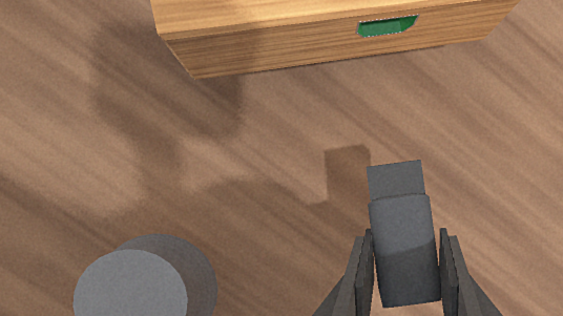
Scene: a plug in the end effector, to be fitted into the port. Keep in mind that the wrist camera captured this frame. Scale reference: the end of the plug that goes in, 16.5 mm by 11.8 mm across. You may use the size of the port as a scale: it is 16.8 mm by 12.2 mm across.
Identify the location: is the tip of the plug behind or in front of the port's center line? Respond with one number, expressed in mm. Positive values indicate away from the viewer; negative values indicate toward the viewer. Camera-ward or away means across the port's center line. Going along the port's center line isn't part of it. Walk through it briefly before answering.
Tip at (394, 167), port at (385, 26)
Gap along the axis ≈ 39.9 mm
Pushed straight in, it lands at (369, 36)
Its miss has a component of 6.2 px away from the viewer
Scale that way ≈ 1.14 px/mm
Offset = 6.2 / 1.14 = 5.4 mm
Final answer: 5.4
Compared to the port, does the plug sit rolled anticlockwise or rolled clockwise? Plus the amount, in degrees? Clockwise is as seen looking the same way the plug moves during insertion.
Anticlockwise, 10°
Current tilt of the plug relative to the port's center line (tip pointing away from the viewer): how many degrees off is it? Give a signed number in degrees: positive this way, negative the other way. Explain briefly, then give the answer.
If it were straight, the plug would be seen about 86° from end-on
It's seen about 77° from end-on
Its rear end leans 86 - 77 = 9° toward the viewer, so its tip points away from the viewer
Final answer: 9
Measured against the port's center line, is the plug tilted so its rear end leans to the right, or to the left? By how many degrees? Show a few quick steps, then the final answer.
Tip at (394, 167)
30 mm back along its center line: (406, 263)
If it were straight, that would be at (412, 262)
The difference has a component of 5.2 px to the left
At about 3.25 px/mm, that's 5.2 / 3.25 = 1.6 mm
Its rear end leans asin(1.6 / 30) = 3° that way, so its tip points to the right
Final answer: Left, 3°
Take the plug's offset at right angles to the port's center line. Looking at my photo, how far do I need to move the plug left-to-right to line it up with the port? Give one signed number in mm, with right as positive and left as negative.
+5.3 mm
